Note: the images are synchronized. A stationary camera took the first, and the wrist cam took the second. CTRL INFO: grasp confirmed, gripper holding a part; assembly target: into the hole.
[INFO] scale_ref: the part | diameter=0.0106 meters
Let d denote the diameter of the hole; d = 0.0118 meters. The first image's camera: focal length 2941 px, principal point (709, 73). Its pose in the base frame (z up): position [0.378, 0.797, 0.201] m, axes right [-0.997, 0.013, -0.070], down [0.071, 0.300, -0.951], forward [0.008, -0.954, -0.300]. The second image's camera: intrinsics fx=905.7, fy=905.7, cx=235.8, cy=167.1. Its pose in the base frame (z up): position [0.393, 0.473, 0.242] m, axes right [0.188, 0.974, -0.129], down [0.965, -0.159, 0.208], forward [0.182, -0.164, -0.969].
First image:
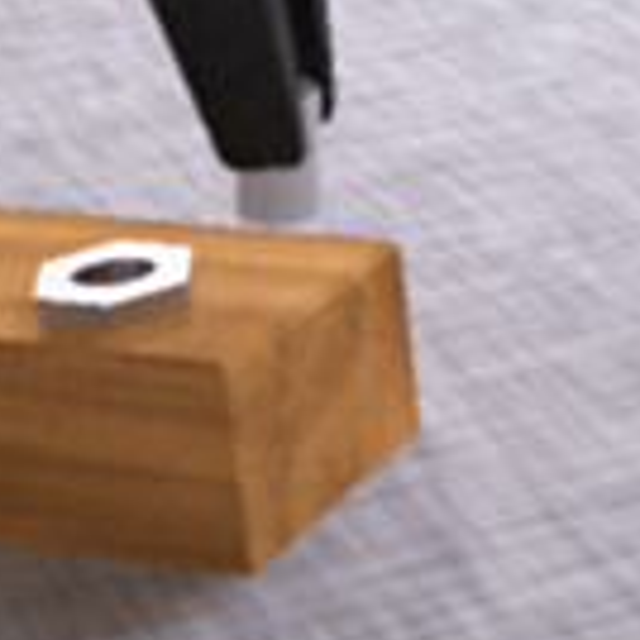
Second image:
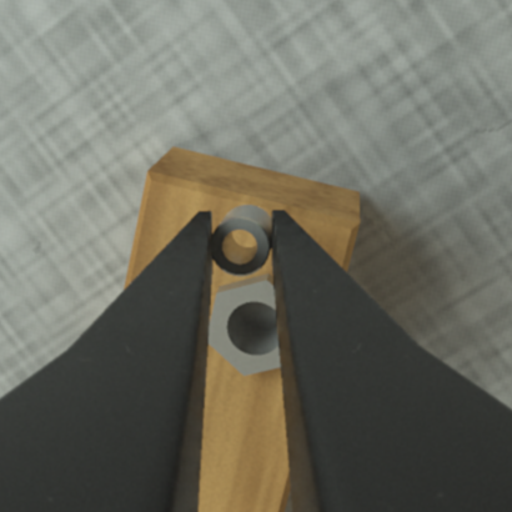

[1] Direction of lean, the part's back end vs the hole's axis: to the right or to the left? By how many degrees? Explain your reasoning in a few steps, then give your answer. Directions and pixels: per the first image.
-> Tip at (277, 210)
10 mm back along its center line: (277, 137)
If it were straight, that would be at (268, 135)
The difference has a component of 8.2 px to the right
At about 8.02 px/mm, that's 8.2 / 8.02 = 1.0 mm
Its back end leans asin(1.0 / 10) = 6° that way, so its tip points to the left
=> Right, 6°
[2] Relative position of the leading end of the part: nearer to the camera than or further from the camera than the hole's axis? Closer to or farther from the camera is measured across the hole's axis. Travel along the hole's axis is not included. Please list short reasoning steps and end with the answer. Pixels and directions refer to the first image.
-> The first image: tip at (277, 210), hole at (113, 272)
The second image: tip at (247, 231), hole at (255, 328)
Let g be the gap along the axis, d the offset away from the first image's camera, and s the offset to the right in the first image
s ≈ 21.6 mm
In the first image it looks 4.7 mm out along the axis: 0.94 g + 0.34 d - 0.01 s = 4.7
In the second image it looks -6.5 mm across the axis (right is positive): -0.8 d - 0.6 s = -6.5
Solving: g = 8.2 mm, d = -8.1 mm
=> Nearer
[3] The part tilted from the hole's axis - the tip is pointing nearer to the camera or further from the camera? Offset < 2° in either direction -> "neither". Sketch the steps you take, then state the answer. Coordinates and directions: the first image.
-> Tip at (277, 210)
10 mm back along its center line: (277, 137)
If it were straight, that would be at (268, 135)
The difference has a component of 1.9 px nearer to the camera
At about 2.45 px/mm, that's 1.9 / 2.45 = 0.8 mm
Its back end leans asin(0.8 / 10) = 5° that way, so its tip points further from the camera
=> Further
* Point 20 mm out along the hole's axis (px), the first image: (93, 125)
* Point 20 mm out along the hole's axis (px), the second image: (243, 369)
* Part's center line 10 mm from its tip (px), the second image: (243, 240)
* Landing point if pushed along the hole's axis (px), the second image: (252, 220)
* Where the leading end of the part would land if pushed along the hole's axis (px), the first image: (285, 270)
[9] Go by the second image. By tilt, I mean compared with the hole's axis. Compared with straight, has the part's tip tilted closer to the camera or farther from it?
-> Farther from the camera.
